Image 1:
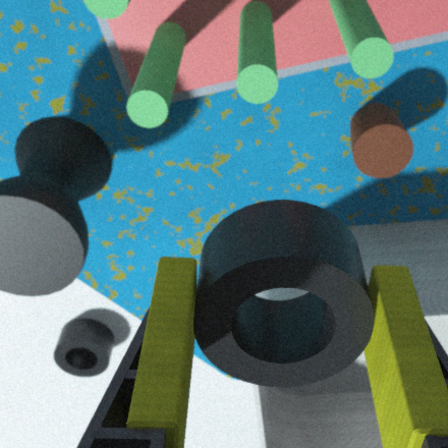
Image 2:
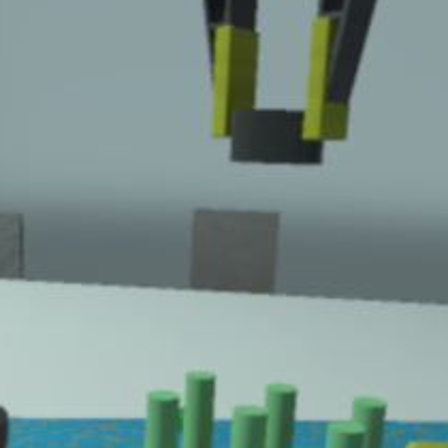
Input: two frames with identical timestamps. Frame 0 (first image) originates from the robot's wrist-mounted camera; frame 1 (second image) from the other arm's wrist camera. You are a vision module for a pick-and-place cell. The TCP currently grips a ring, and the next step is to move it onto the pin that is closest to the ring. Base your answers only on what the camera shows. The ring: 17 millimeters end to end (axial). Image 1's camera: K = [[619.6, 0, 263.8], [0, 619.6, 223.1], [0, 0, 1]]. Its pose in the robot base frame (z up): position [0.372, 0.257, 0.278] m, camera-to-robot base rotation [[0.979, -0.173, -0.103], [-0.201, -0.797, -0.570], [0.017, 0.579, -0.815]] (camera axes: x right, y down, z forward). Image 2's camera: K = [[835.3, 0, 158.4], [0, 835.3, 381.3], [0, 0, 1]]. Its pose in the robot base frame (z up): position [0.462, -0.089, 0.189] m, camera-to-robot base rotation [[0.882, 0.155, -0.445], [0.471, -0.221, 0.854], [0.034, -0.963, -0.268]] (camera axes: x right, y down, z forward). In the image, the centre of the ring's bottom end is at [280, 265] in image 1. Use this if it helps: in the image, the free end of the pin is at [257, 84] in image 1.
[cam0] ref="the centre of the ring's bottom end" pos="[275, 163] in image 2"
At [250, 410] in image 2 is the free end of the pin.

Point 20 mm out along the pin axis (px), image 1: [257, 112]
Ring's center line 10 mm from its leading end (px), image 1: [282, 301]
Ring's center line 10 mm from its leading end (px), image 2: [277, 132]
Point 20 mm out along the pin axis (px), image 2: [254, 356]
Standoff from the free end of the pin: 86.9 mm
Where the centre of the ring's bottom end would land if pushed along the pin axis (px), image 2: [258, 412]
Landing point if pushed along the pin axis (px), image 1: [269, 85]
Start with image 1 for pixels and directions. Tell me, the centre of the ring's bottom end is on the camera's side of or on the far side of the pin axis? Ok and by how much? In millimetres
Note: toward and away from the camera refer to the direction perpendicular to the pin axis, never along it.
0.6 mm to the far side
